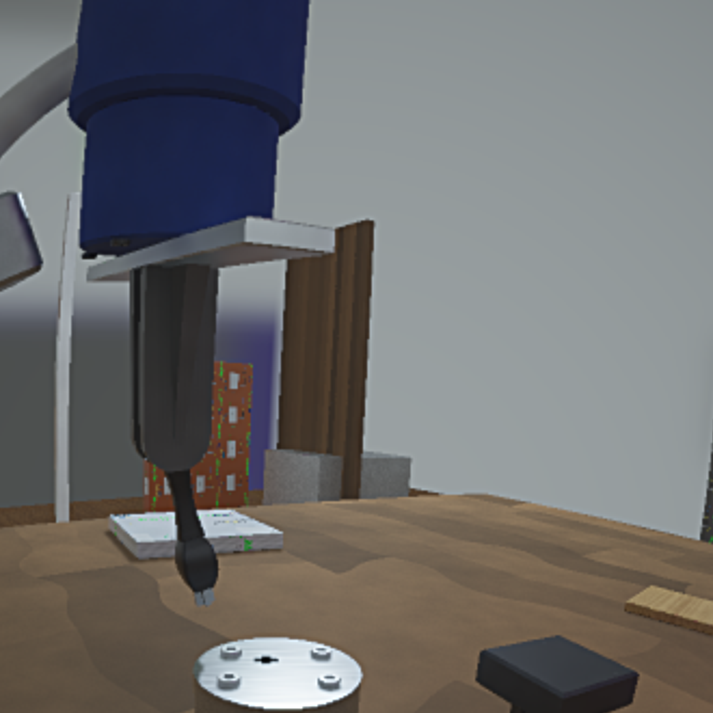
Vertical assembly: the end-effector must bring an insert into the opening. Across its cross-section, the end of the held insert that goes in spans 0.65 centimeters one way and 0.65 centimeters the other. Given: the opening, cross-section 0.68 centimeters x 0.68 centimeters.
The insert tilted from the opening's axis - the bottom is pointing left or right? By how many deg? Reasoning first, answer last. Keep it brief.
Bottom at (205, 602)
30 mm back along its center line: (187, 520)
If it were straight, that would be at (206, 515)
The difference has a component of 17.9 px left
At about 3.06 px/mm, that's 17.9 / 3.06 = 5.8 mm
Its upper end leans asin(5.8 / 30) = 11° that way, so its bottom points right
So: right, 11 deg

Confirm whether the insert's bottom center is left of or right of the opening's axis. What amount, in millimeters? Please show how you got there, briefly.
Bottom at (205, 602), opening at (266, 659)
Gap along the axis ≈ 11.7 mm
Pushed straight in, it lands at (205, 634)
Its miss has a component of 60.6 px left
Scale that way ≈ 3.03 px/mm
Offset = 60.6 / 3.03 = 20.0 mm
So: left, 20.0 mm

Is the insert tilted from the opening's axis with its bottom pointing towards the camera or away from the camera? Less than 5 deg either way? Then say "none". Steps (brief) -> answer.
If it were straight, the insert would be seen about 72° from end-on
It's seen about 65° from end-on
Its upper end leans 72 - 65 = 7° towards the camera, so its bottom points away from the camera
So: away

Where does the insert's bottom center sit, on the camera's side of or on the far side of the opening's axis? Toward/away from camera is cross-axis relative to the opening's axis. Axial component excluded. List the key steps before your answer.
Bottom at (205, 602), opening at (266, 659)
Gap along the axis ≈ 11.7 mm
Pushed straight in, it lands at (205, 634)
Its miss has a component of 24.2 px away from the camera
Scale that way ≈ 1.15 px/mm
Offset = 24.2 / 1.15 = 21.0 mm
So: far side

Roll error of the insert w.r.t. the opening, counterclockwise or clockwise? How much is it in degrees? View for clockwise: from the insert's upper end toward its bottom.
Can't tell exactly from this view: somewhere between 9 deg clockwise and 44 deg counterclockwise. A closer look or another angle would help.

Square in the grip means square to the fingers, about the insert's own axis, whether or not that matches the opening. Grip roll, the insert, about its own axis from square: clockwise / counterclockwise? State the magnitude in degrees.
Hard to tell from this view: probably between 26 deg clockwise and 26 deg counterclockwise. I'd look again from closer, or from another side.
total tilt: 14 deg
